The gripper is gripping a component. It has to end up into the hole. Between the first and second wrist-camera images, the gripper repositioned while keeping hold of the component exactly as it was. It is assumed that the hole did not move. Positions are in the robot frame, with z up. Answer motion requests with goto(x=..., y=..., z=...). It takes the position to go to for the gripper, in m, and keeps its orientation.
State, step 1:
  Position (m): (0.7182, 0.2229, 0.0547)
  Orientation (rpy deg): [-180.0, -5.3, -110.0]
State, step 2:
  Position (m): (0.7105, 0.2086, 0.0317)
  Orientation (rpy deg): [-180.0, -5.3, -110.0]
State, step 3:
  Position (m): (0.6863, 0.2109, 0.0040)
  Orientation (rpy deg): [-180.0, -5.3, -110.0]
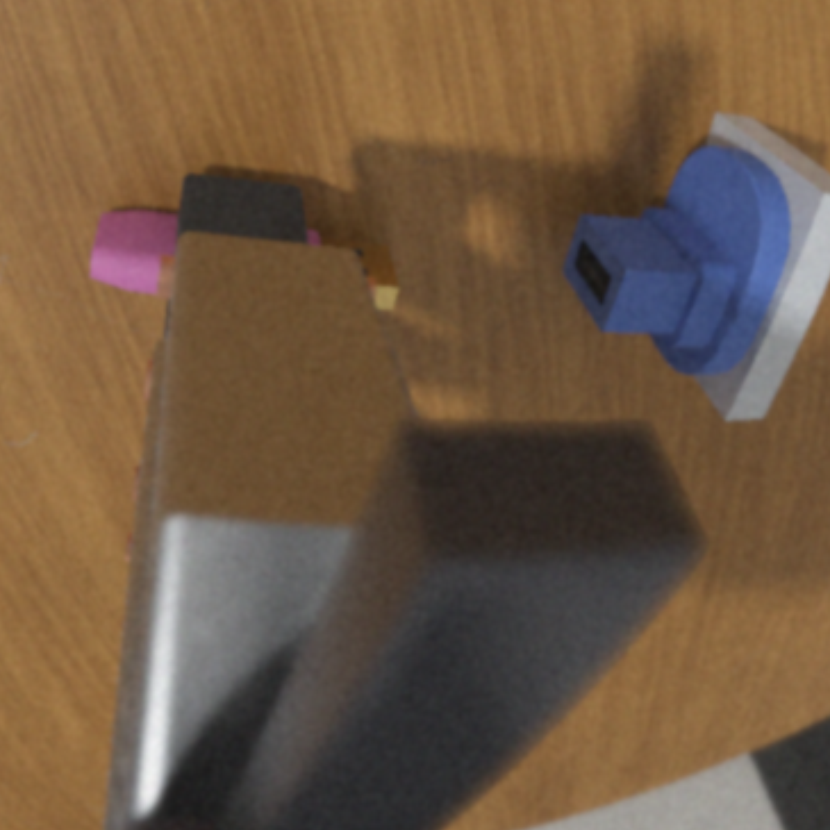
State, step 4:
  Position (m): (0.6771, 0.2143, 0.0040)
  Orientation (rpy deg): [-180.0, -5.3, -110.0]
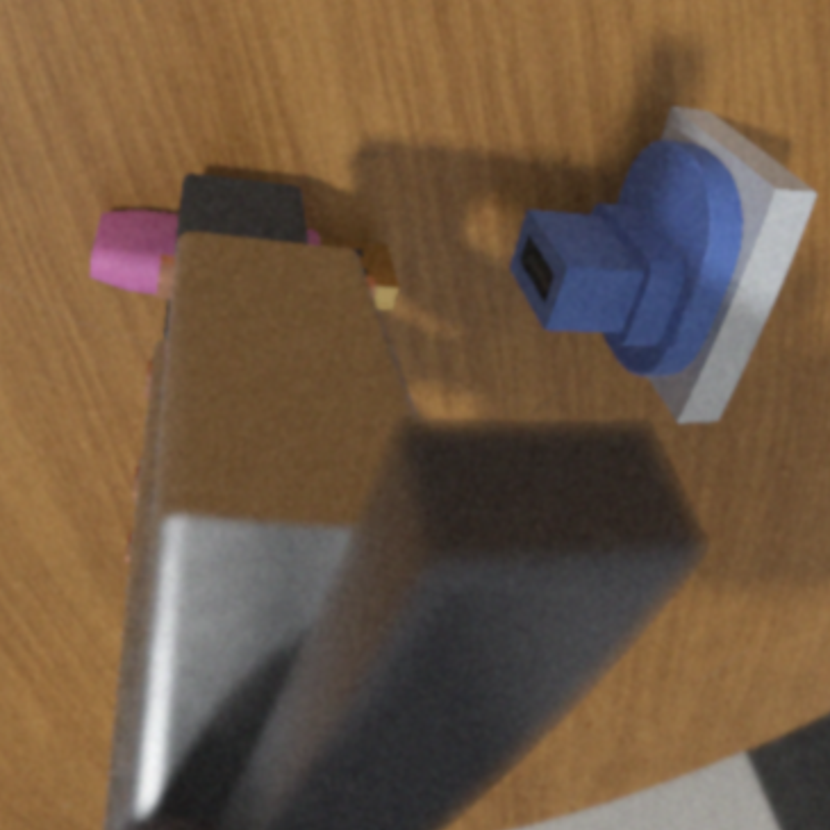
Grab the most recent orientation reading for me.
[-180.0, -5.3, -110.0]
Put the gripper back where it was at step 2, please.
goto(x=0.7105, y=0.2086, z=0.0317)
